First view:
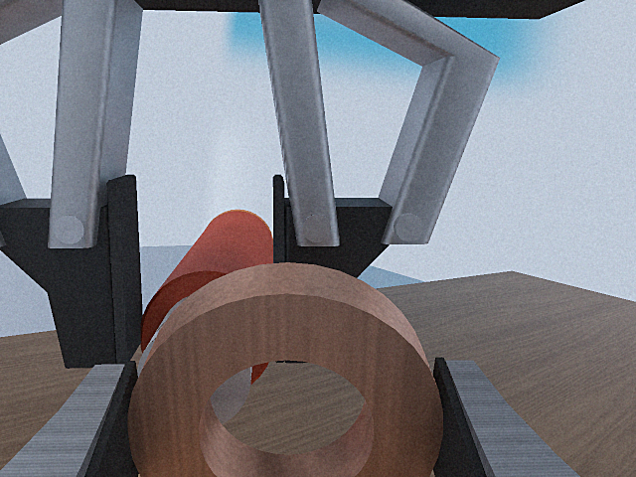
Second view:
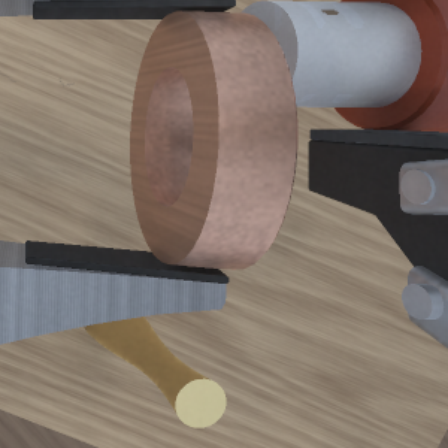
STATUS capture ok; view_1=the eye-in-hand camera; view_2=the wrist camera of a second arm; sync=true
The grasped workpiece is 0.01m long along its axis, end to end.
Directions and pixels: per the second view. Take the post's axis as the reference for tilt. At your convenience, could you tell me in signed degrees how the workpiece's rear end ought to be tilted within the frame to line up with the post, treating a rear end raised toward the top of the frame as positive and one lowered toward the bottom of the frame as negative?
-2.3°
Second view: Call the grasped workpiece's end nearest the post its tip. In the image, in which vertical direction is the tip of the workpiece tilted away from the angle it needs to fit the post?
Down
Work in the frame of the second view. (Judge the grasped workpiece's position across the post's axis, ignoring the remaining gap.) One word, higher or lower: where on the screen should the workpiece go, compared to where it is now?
higher
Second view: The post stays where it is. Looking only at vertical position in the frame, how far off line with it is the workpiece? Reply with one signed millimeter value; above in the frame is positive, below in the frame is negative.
-14.2 mm
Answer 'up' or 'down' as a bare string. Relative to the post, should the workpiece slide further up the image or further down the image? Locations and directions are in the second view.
up
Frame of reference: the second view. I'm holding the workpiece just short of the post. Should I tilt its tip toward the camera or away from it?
Away from the camera.
